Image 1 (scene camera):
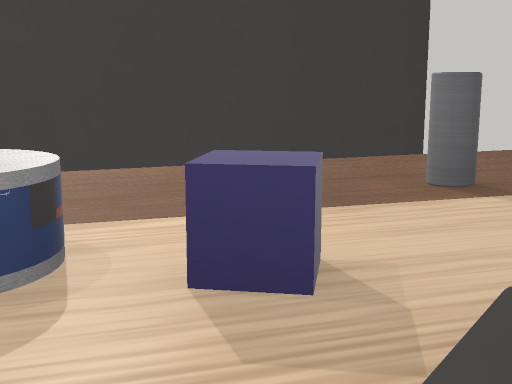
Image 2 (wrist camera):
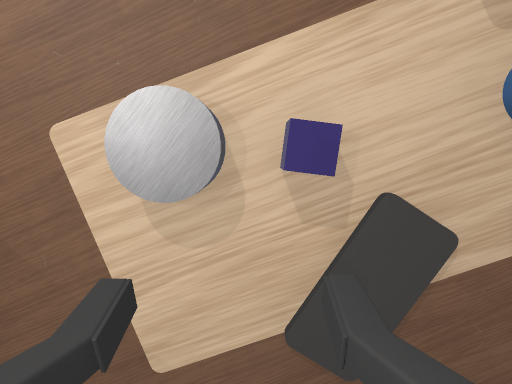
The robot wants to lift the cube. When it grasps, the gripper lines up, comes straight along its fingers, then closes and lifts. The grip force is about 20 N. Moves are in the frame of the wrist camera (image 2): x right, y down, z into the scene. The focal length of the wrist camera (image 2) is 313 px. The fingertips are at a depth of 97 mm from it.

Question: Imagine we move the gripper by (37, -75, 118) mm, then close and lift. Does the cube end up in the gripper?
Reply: No.

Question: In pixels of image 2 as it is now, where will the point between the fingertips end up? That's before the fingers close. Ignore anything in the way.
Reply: (298, 127)

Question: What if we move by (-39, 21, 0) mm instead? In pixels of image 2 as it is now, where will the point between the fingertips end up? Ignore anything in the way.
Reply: (103, 359)

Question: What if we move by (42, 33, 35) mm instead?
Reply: (334, 342)

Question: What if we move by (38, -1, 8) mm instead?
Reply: (343, 279)

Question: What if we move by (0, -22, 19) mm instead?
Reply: (232, 214)
